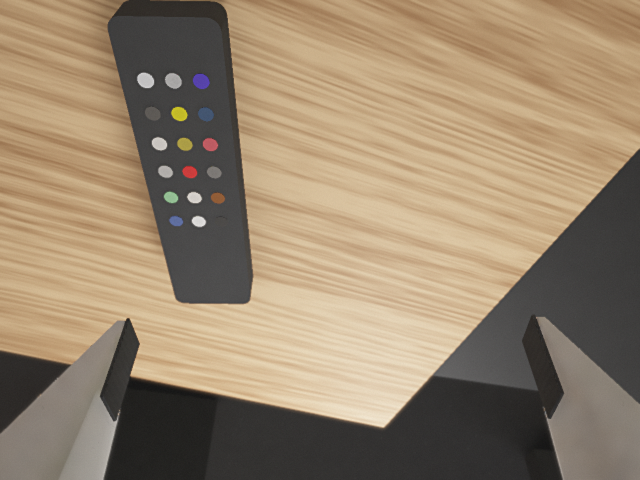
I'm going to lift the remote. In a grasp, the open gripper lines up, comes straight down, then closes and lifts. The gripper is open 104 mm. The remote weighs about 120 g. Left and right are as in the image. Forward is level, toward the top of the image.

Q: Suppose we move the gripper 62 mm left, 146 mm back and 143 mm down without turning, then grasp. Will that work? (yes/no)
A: no

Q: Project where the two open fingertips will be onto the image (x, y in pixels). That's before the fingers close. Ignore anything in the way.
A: [148, 294] and [309, 292]

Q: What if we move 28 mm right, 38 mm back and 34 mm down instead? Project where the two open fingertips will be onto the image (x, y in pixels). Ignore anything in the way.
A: [261, 321] and [550, 318]

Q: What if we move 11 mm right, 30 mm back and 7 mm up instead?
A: [190, 414] and [545, 412]
